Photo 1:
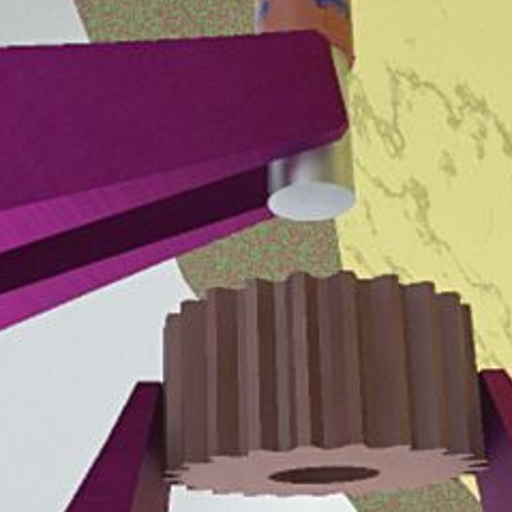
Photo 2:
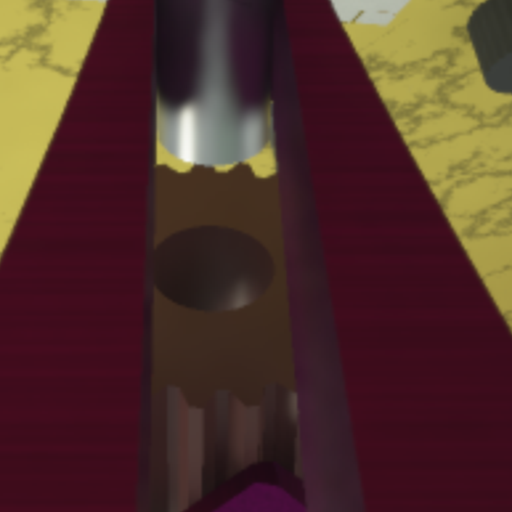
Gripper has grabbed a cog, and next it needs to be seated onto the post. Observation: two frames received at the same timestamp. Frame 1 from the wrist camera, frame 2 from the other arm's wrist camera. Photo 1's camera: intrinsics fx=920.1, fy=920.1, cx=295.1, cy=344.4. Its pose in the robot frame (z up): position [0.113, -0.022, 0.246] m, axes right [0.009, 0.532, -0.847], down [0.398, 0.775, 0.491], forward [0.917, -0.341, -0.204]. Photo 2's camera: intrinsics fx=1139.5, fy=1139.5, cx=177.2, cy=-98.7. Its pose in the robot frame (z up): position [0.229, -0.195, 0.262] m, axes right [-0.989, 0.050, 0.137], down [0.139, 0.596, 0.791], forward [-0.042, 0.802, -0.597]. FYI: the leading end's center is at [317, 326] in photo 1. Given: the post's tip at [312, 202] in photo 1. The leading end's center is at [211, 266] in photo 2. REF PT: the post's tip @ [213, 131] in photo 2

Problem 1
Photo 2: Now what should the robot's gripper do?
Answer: It's lined up and straight, so slide it straight on.
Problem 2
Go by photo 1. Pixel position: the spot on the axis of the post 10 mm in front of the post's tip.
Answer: [315, 268]
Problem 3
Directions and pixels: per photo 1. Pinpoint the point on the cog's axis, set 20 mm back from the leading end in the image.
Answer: [324, 474]
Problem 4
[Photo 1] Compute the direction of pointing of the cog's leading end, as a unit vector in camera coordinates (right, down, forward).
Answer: [-0.03, -0.96, 0.29]
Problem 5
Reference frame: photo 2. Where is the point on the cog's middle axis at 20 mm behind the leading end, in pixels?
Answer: [209, 397]
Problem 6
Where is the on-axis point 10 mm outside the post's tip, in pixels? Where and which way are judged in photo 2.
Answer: [212, 206]
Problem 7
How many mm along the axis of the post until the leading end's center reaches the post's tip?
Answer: 18 mm
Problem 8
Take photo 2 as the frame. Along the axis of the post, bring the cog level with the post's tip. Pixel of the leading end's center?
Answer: [213, 131]
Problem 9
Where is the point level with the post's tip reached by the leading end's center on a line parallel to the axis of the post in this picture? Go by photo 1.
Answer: [312, 202]
